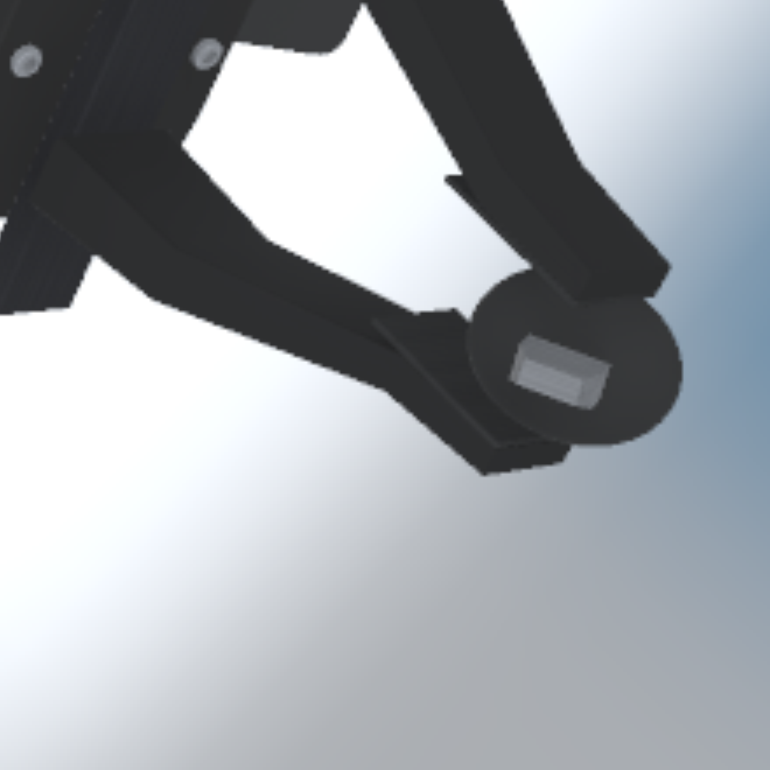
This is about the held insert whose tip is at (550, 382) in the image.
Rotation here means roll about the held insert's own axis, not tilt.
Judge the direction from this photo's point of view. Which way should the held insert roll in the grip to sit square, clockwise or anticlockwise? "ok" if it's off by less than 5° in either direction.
Clockwise
